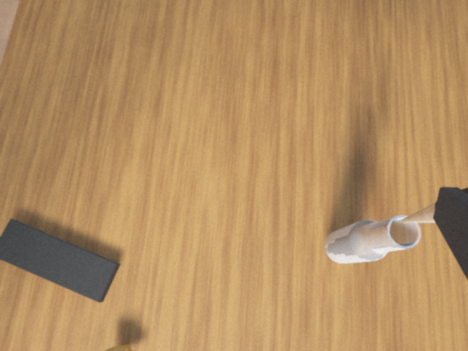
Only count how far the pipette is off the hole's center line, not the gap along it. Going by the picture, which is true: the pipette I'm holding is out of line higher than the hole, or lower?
higher
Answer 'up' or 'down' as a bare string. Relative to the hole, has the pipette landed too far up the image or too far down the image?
up
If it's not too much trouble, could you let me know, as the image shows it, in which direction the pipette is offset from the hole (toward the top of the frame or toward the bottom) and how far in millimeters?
Toward the top of the frame, 5.4 mm
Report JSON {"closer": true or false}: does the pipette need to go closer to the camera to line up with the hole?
{"closer": false}
